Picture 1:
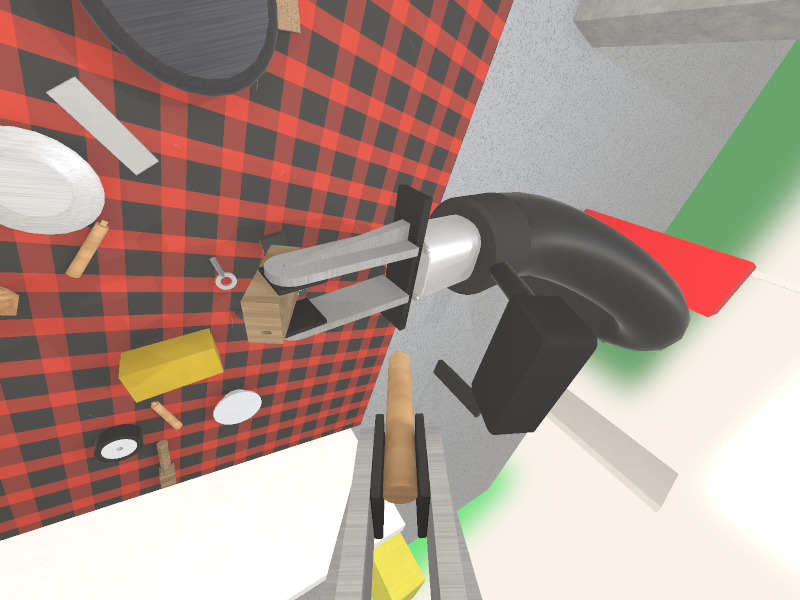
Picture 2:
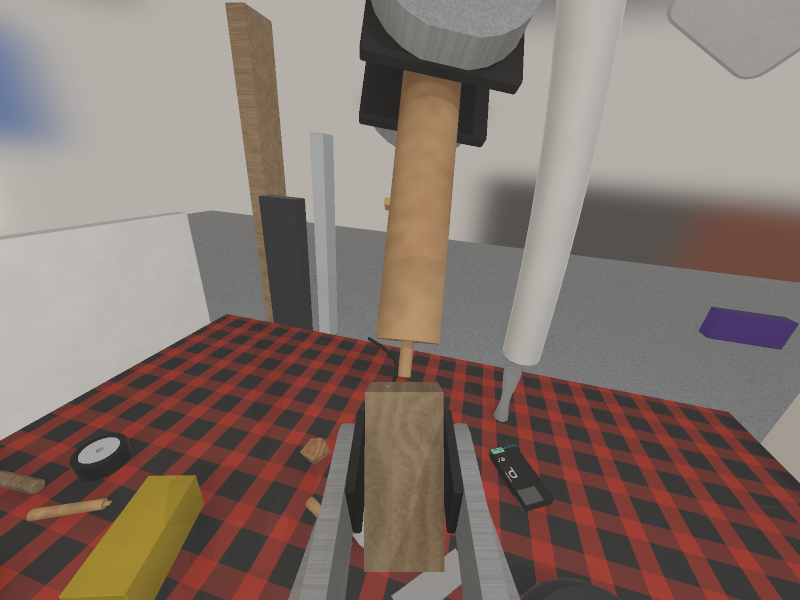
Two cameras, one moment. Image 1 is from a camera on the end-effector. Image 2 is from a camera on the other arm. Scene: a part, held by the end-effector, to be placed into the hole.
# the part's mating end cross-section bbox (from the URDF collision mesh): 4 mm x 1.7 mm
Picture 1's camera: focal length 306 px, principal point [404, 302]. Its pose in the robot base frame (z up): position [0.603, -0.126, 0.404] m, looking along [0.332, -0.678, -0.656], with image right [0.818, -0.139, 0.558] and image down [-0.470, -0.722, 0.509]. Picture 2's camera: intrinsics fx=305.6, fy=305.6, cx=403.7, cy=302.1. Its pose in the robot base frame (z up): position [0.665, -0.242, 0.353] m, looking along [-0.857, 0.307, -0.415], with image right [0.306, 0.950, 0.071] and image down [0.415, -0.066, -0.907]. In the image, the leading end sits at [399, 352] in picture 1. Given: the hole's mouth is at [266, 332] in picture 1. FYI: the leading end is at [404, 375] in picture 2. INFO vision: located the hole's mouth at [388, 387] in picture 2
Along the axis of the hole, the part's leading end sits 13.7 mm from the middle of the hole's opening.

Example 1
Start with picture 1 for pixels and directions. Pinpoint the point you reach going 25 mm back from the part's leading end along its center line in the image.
[399, 398]

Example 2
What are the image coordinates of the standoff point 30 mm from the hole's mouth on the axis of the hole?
[244, 389]

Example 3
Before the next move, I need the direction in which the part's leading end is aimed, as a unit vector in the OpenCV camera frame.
[-0.02, -0.52, 0.85]

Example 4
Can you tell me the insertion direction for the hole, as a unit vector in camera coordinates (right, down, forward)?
[-0.10, -0.61, 0.79]

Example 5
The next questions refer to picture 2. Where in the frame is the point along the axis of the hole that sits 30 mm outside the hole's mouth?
[388, 293]

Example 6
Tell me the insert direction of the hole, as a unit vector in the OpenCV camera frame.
[0.00, 1.00, -0.06]

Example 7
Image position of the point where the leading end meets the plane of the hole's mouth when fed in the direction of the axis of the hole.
[404, 482]

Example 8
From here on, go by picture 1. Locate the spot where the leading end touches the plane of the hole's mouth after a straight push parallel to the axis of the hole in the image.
[396, 331]

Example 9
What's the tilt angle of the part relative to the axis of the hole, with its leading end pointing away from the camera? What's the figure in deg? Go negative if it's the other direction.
5

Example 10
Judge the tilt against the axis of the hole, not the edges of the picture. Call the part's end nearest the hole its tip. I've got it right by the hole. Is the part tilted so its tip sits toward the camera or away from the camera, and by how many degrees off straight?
Tip away from the camera, 5°

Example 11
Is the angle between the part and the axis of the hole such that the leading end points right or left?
right

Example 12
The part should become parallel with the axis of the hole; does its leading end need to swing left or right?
left

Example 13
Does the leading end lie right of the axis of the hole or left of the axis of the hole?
right

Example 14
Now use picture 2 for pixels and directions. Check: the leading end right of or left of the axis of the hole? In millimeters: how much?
3.0 mm right

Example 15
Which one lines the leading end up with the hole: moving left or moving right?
left
